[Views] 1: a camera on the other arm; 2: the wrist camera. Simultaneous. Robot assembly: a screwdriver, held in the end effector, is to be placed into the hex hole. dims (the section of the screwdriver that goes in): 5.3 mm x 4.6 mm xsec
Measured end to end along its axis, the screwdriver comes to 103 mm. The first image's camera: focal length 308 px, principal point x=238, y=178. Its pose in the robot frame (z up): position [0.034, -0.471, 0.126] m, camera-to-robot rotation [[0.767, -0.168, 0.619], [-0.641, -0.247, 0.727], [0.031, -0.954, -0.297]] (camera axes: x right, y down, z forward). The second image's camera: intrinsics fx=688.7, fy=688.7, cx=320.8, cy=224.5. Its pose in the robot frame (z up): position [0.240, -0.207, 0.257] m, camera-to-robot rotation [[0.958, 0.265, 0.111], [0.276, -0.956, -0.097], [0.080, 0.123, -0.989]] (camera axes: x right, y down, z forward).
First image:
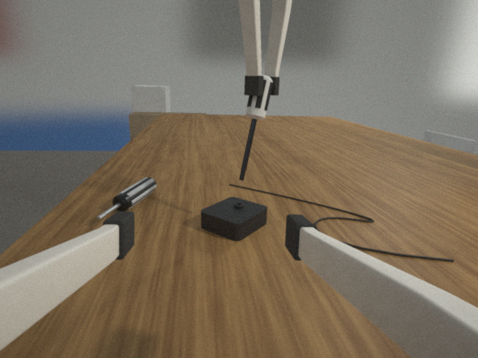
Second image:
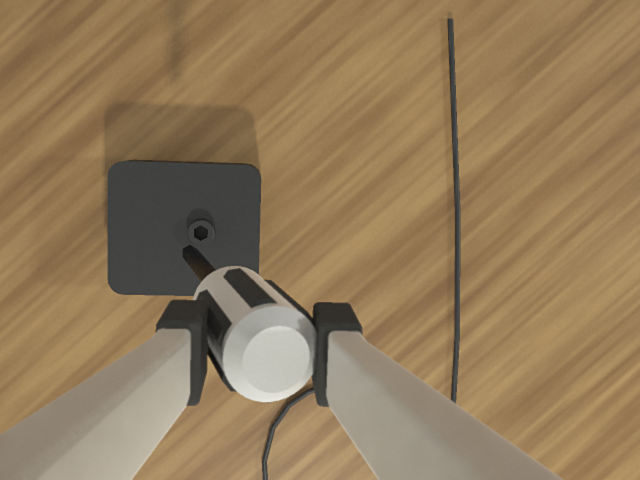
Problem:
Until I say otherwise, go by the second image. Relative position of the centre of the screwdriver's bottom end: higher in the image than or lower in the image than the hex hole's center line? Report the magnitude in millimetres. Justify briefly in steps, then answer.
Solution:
Leading end at x=189, y=252, hex hole at x=200, y=233
Gap along the axis ≈ 26.7 mm
Pushed straight in, it lands at x=197, y=240
Its miss has a component of 7.2 px down in the image
Scale that way ≈ 2.72 px/mm
Offset = 7.2 / 2.72 = 2.6 mm
So: lower, 2.6 mm

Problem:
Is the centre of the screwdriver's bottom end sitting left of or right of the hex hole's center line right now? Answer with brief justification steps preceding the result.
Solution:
Leading end at x=189, y=252, hex hole at x=200, y=233
Gap along the axis ≈ 26.7 mm
Pushed straight in, it lands at x=197, y=240
Its miss has a component of 3.5 px left
Scale that way ≈ 2.78 px/mm
Offset = 3.5 / 2.78 = 1.3 mm
So: left

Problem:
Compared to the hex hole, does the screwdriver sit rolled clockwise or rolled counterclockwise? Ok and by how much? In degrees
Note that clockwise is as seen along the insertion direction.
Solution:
0 degrees

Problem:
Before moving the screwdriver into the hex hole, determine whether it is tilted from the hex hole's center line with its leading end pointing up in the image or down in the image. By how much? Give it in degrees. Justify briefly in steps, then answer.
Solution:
Leading end at x=189, y=252
50 mm back along its center line: x=220, y=290
If it were straight, that would be at x=167, y=284
The difference has a component of 8.0 px down in the image
At about 3.84 px/mm, that's 8.0 / 3.84 = 2.1 mm
Its tail end leans asin(2.1 / 50) = 2° that way, so its leading end points up in the image
So: up, 2 degrees

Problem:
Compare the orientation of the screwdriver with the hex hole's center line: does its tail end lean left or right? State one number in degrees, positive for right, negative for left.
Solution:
15
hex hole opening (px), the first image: x=239, y=204
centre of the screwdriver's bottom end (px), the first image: x=241, y=180
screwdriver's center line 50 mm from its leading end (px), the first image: x=252, y=130
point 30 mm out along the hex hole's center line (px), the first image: x=239, y=176
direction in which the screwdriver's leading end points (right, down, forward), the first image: [-0.21, 0.97, 0.10]
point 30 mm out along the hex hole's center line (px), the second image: x=192, y=245
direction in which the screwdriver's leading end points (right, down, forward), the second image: [-0.34, -0.16, 0.93]
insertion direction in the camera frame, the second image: [-0.08, -0.12, 0.99]
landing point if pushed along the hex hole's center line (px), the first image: x=240, y=204

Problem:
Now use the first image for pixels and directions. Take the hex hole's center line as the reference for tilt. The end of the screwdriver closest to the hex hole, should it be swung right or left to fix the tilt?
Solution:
It should be swung right.

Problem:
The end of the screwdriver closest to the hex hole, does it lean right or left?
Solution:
It leans left.

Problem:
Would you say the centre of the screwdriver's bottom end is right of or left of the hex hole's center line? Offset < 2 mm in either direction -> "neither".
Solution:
neither

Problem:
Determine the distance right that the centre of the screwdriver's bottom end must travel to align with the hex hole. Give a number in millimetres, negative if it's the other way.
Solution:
-1.5
